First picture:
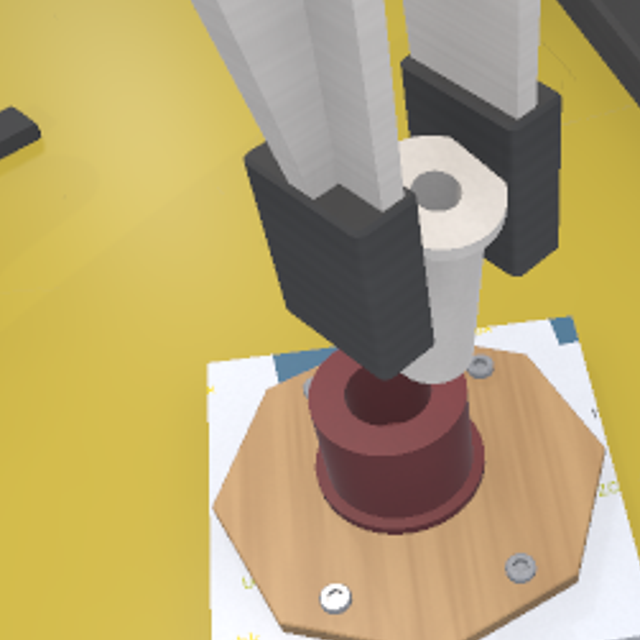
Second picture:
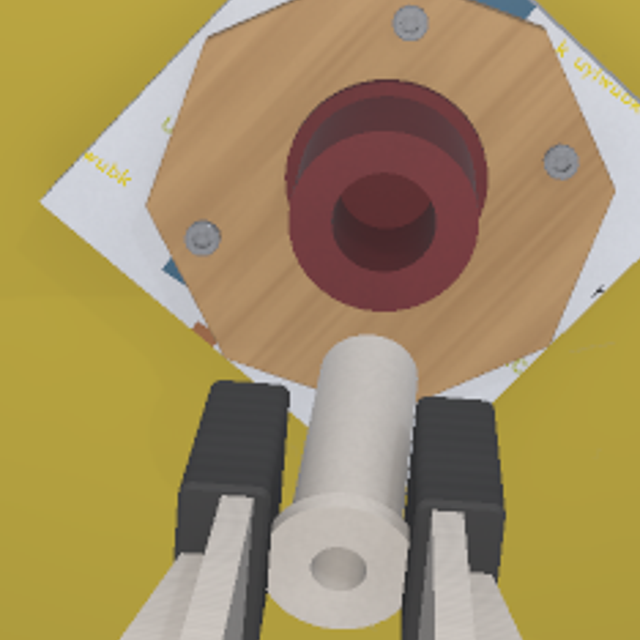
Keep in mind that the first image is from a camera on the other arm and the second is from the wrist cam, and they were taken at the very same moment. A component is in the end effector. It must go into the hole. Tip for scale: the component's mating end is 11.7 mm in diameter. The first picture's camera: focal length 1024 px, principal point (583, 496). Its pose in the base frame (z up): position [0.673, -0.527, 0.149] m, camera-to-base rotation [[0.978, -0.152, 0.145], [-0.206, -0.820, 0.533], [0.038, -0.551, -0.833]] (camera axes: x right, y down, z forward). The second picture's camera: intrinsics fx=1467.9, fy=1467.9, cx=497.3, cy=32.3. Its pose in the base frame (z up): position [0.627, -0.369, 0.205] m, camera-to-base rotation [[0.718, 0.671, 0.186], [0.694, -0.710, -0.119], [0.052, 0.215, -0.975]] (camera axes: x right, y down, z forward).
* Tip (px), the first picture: (431, 347)
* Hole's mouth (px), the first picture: (388, 391)
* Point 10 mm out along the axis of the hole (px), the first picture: (380, 349)
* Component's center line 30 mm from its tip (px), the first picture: (436, 203)
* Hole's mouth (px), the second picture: (384, 222)
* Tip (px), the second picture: (369, 375)
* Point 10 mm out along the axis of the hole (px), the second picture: (382, 250)
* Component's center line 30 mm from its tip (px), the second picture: (341, 554)
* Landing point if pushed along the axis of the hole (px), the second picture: (374, 309)
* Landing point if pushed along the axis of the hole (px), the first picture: (442, 433)
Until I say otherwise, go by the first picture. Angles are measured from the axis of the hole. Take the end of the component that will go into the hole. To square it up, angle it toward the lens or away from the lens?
Toward the lens
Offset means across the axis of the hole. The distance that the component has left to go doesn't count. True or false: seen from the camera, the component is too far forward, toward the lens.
True
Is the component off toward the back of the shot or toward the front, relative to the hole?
Toward the front
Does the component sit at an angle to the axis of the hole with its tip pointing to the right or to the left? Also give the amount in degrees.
Left, 4.5°
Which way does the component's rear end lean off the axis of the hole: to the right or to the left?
Right
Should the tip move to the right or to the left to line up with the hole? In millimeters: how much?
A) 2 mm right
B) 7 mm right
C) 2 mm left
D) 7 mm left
D
